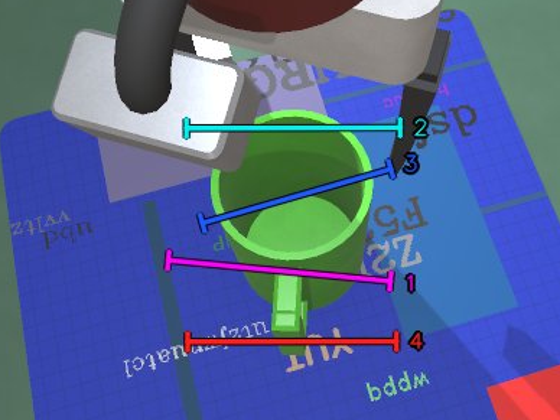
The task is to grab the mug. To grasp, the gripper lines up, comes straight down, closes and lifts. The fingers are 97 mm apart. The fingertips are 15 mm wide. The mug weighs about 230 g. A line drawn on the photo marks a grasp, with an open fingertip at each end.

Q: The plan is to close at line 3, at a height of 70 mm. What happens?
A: It's held firmly, and lifts cleanly.
